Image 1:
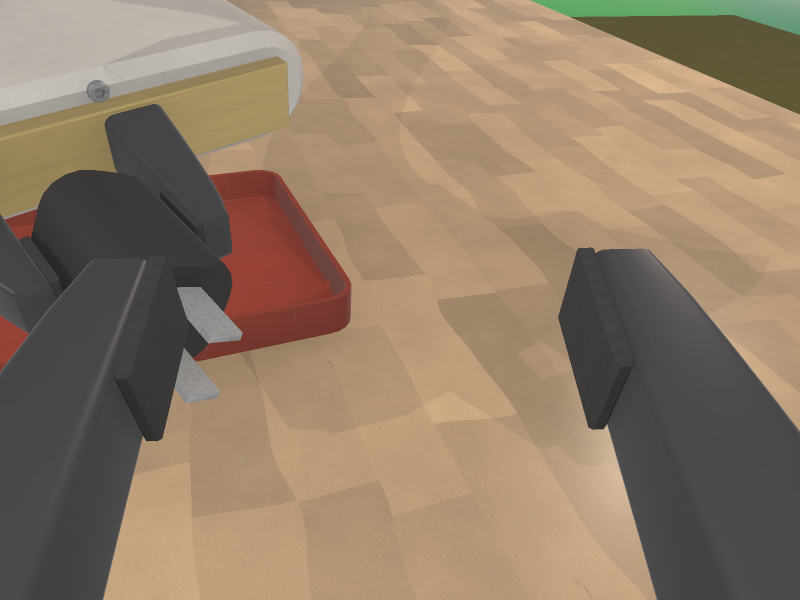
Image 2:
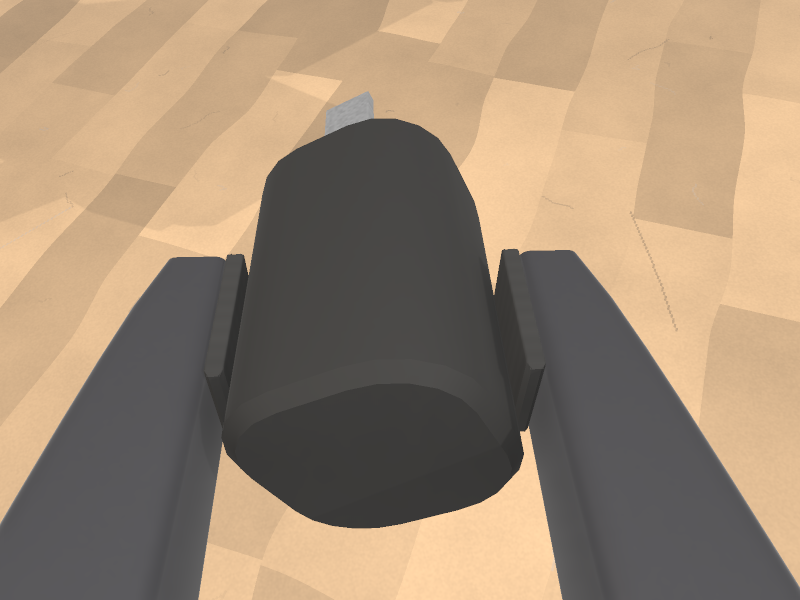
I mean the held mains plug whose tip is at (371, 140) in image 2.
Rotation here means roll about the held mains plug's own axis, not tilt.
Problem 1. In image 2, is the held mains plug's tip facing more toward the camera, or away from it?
away

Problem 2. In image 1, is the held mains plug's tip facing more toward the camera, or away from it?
toward

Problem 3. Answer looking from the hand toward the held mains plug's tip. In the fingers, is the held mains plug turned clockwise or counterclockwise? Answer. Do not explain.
counterclockwise
